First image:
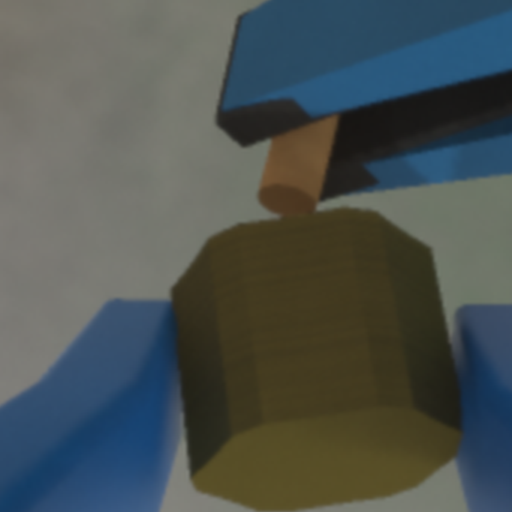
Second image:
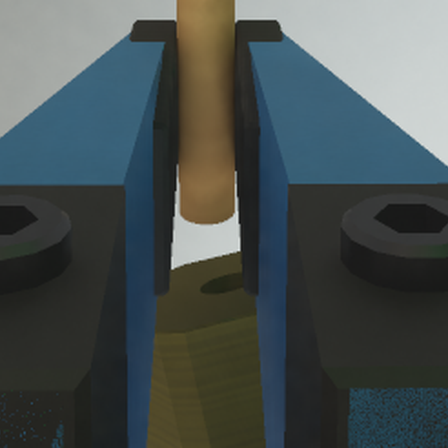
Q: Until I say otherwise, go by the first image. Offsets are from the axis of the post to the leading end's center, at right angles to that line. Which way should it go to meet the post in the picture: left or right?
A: Left
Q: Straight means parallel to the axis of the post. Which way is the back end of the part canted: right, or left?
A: It's canted right.
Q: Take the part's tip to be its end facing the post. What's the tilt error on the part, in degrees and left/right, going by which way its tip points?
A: 19° left
